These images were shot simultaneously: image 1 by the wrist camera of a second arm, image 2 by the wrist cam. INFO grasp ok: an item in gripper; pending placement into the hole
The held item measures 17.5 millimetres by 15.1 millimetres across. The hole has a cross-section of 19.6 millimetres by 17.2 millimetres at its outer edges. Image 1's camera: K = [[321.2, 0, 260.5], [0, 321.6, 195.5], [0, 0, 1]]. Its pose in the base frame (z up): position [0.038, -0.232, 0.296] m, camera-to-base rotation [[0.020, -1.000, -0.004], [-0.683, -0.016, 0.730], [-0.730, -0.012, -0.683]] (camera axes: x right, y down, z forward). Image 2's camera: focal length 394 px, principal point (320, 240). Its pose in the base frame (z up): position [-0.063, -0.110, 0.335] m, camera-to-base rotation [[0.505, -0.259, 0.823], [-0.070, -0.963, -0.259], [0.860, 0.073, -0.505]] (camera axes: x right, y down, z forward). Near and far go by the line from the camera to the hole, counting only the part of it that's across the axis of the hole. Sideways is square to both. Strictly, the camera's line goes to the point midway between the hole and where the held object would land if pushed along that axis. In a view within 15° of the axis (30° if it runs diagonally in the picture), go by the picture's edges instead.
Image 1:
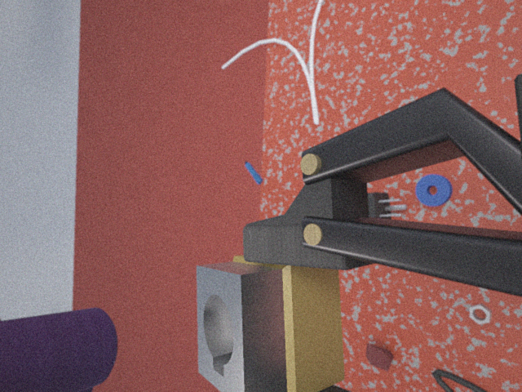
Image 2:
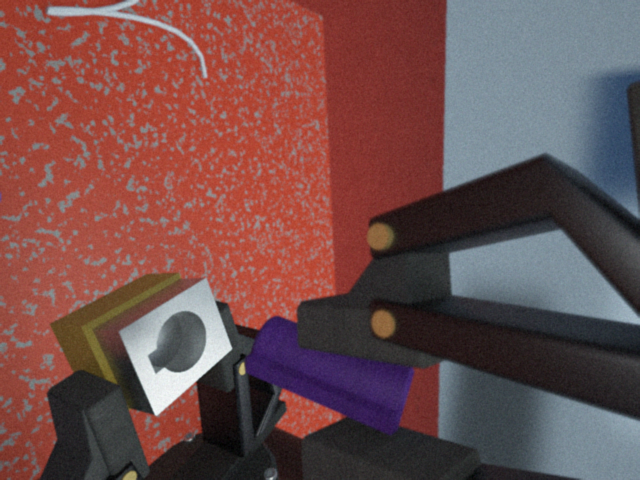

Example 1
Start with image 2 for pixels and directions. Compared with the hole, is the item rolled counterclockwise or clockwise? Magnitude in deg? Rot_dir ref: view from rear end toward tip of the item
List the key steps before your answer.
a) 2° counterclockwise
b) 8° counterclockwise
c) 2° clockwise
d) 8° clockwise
Across its tip, its midline runs from (260, 364) to (266, 320)
Matched to the hole, that would run from (262, 362) to (265, 322)
So it's rolled about 8° clockwise
Answer: d

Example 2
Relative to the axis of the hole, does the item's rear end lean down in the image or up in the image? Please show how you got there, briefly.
Tip at (263, 342)
30 mm back along its center line: (377, 388)
If it were straight, that would be at (372, 352)
The difference has a component of 36.8 px down in the image
At about 4.76 px/mm, that's 36.8 / 4.76 = 7.7 mm
Its rear end leans asin(7.7 / 30) = 15° that way, so its tip points up in the image
Answer: Down

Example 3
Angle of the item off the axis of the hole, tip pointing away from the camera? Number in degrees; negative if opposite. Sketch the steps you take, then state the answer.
If it were straight, the item would be seen about 50° from end-on
It's seen about 70° from end-on
Its rear end leans 70 - 50 = 20° away from the camera, so its tip points toward the camera
Answer: -20

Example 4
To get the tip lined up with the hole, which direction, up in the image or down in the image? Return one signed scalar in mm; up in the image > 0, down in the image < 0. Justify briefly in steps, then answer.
Tip at (263, 342), hole at (183, 341)
Gap along the axis ≈ 27.8 mm
Pushed straight in, it lands at (190, 336)
Its miss has a component of 5.9 px up in the image
Scale that way ≈ 3.63 px/mm
Offset = 5.9 / 3.63 = 1.6 mm
Answer: -1.6

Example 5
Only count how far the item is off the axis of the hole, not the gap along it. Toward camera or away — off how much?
2.1 mm away from the camera.

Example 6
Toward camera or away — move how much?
2.1 mm toward the camera.
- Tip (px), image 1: (98, 344)
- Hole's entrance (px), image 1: (217, 328)
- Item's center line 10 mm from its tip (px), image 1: (47, 356)
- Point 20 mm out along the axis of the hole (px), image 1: (137, 348)
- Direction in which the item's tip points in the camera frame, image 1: [0.53, 0.16, 0.84]
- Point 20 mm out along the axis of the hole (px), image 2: (234, 346)
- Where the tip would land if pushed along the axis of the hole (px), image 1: (216, 318)
